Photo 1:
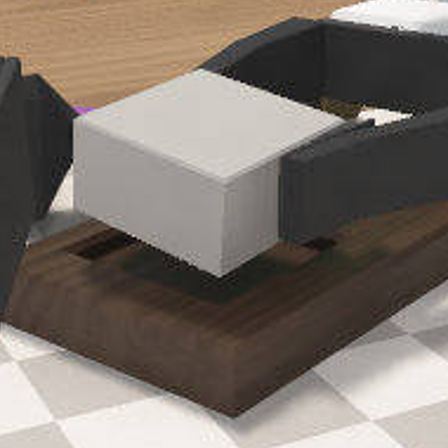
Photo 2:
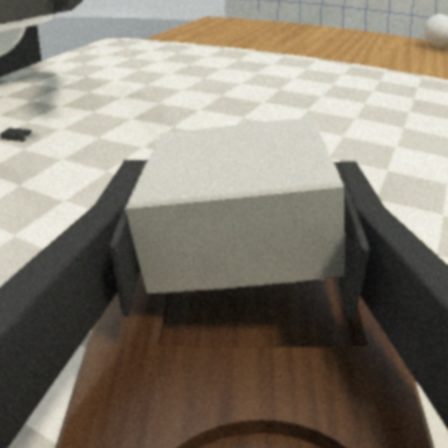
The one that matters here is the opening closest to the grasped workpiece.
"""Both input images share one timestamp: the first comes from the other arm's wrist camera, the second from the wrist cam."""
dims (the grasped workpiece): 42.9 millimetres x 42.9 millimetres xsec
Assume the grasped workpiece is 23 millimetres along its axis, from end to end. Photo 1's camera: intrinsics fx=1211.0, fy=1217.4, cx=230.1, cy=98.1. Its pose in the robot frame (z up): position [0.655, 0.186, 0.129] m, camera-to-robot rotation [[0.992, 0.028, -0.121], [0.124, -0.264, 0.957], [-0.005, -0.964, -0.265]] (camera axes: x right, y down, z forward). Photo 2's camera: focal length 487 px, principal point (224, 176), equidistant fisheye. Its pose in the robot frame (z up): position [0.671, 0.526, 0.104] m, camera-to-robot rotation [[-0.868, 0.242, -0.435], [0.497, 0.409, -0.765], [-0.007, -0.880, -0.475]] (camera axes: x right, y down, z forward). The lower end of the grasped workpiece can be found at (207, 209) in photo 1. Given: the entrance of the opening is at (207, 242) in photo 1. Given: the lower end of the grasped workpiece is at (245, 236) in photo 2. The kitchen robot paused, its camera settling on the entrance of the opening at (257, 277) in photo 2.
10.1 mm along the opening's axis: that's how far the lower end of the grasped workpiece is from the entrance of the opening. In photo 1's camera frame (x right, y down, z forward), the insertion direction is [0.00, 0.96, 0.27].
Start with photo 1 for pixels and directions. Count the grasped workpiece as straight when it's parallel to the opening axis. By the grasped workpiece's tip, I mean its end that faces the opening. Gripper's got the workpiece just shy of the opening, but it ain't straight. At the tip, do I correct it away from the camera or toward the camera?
Toward

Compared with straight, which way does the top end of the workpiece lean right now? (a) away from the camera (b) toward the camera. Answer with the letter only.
b

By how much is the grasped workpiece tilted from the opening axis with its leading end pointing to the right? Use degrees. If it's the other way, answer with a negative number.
-3

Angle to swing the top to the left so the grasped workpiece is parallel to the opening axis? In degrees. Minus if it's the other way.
3

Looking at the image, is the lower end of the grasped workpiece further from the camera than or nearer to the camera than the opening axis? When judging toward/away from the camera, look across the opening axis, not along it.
nearer

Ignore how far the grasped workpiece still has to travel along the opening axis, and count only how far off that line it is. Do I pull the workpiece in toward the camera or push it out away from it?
Push it out away from the camera, 5.2 mm.
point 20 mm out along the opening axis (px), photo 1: (206, 160)
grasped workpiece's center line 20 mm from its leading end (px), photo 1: (211, 128)
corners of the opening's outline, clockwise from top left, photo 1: (68, 248), (196, 195), (342, 236), (221, 301)
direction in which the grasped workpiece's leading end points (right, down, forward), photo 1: [-0.05, 0.92, 0.39]
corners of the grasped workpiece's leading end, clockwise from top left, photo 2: (174, 205), (316, 191), (340, 276), (151, 293)
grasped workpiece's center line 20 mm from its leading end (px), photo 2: (235, 163)
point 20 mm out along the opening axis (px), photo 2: (260, 211)
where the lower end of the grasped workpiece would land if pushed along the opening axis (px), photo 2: (244, 267)
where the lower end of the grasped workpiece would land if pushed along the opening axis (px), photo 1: (207, 251)

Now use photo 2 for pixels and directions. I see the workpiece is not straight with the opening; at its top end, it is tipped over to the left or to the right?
It is tipped to the left.

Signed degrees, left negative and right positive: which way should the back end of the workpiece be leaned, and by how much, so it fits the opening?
+7°
